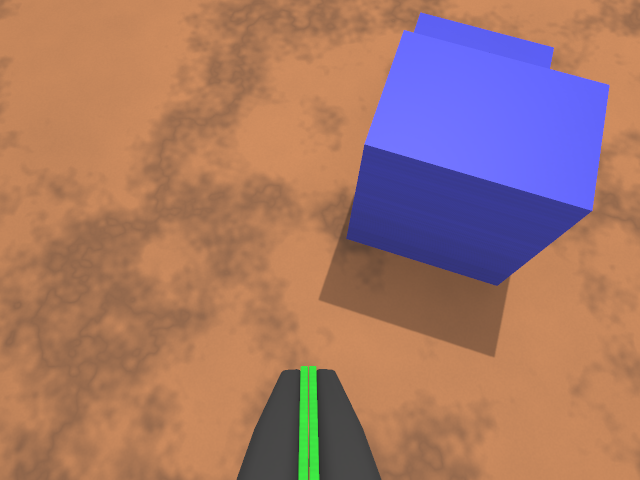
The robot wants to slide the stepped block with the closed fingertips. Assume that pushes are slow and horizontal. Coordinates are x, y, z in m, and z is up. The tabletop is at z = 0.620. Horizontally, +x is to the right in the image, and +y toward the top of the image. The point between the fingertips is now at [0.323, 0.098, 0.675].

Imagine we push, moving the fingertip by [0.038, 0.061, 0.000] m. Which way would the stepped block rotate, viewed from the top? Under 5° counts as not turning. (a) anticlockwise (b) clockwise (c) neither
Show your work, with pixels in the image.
The push goes from [308, 384] to [446, 161].
In the image, it goes mostly up.
The center of mass is at [459, 153]. Projected to the push's height, it's at [486, 103].
The push's line passes through the center of mass.
Pushing up, through the center of mass, slides it with almost no turn.
Answer: c
